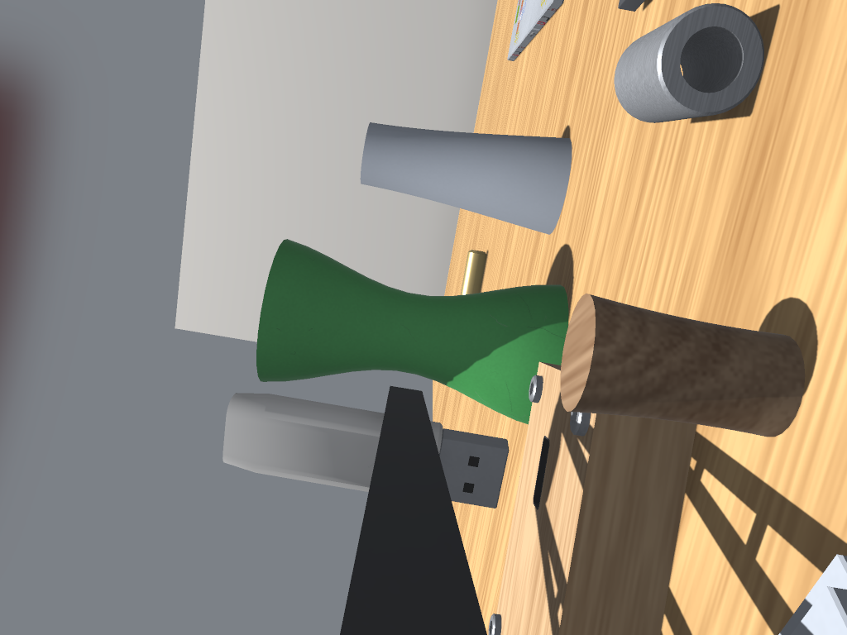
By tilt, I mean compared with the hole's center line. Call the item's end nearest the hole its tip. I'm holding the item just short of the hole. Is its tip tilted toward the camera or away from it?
Toward the camera.

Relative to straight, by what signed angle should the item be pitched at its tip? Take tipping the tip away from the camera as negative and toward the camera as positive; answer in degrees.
-2°

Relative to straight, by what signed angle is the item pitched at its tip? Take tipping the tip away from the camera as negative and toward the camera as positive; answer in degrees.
+2°

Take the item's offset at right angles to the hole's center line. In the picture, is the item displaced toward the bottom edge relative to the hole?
Yes

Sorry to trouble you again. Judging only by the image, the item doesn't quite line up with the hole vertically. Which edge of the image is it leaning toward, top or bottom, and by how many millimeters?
Bottom, 1.4 mm

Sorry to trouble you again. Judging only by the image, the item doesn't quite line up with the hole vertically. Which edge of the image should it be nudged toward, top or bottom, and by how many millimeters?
Top, 1.4 mm

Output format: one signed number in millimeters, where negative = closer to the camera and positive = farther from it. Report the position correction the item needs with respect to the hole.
6.5
